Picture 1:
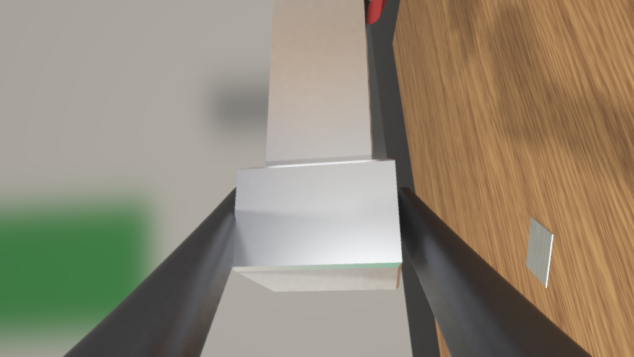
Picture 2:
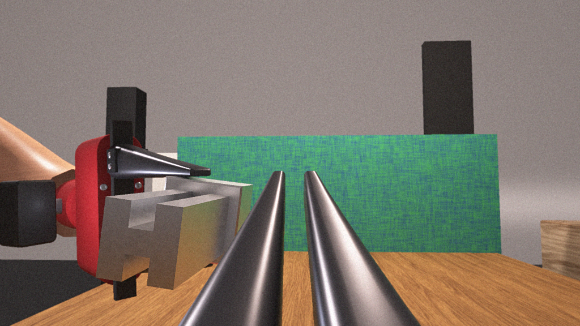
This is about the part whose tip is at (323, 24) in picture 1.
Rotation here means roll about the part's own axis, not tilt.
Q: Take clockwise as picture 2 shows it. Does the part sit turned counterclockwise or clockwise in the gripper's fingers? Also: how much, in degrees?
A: 9° clockwise
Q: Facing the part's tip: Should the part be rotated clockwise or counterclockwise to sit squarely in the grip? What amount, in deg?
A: 9° counterclockwise
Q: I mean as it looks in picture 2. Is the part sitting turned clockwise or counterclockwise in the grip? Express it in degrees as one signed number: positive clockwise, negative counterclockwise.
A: 9
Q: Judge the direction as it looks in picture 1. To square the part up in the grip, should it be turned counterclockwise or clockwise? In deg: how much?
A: 9° clockwise
